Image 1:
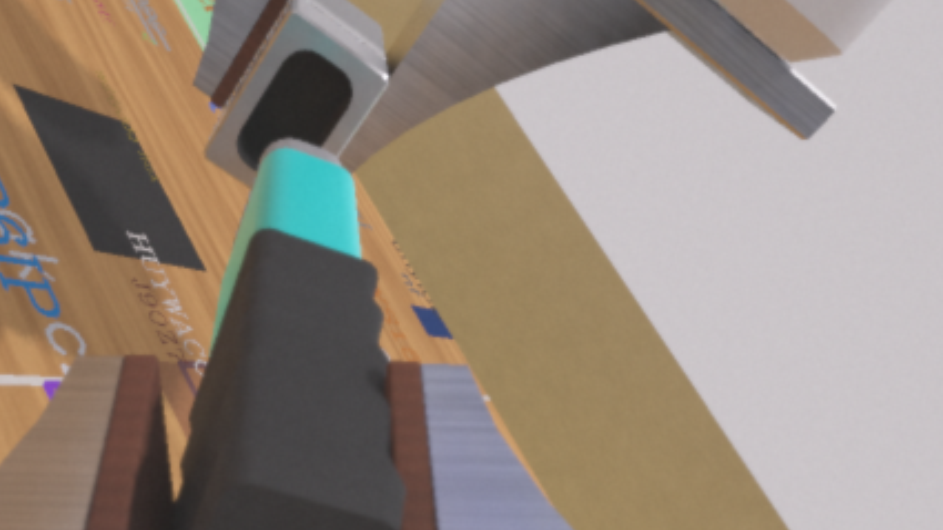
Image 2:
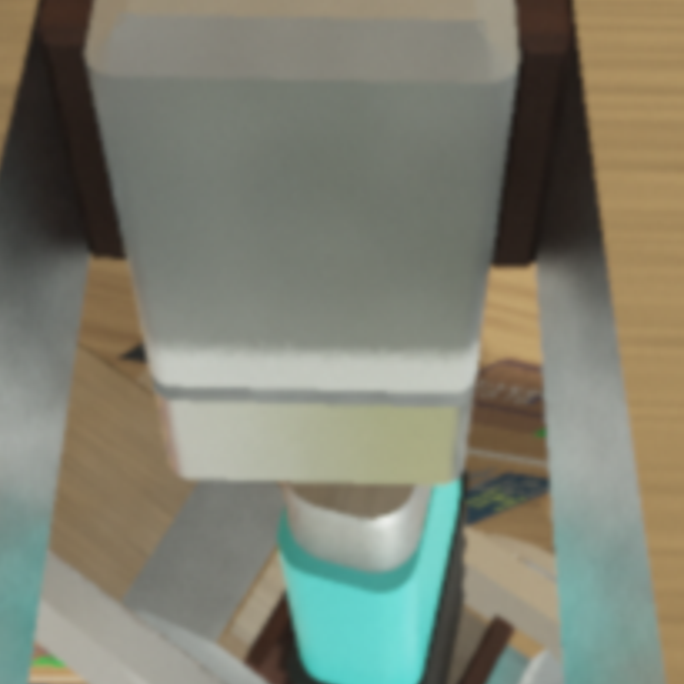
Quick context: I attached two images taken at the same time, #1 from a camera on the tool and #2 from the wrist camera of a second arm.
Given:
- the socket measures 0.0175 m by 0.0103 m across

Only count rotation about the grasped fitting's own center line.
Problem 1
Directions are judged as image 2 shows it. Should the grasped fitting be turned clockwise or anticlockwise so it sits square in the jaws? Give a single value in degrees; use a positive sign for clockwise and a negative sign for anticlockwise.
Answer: +19

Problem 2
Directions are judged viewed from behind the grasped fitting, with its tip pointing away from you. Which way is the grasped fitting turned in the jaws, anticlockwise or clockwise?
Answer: clockwise
